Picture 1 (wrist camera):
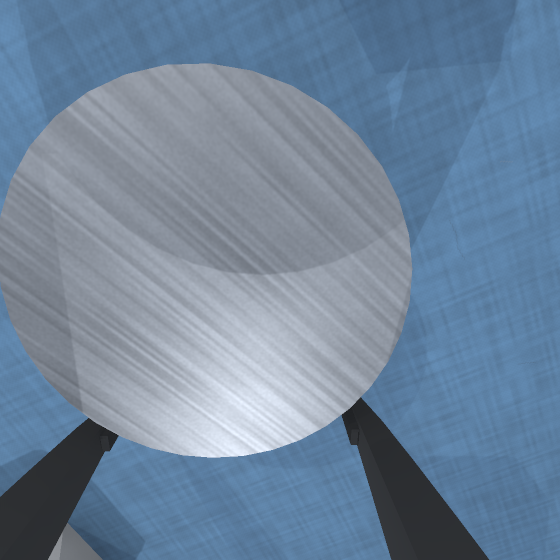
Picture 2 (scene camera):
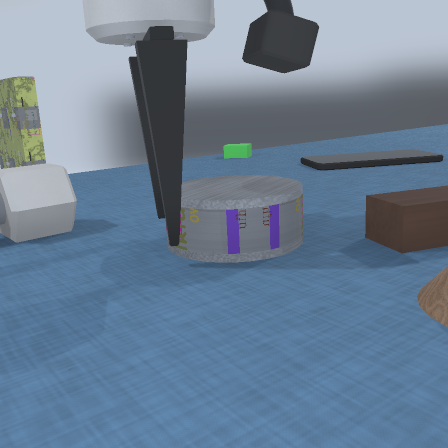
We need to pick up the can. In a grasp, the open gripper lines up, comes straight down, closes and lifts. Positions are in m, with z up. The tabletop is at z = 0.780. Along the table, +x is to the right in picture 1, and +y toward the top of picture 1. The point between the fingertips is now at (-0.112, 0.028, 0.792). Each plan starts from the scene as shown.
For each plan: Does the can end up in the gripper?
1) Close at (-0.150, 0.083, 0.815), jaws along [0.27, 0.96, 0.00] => No.
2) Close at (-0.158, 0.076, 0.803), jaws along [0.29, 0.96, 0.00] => No.
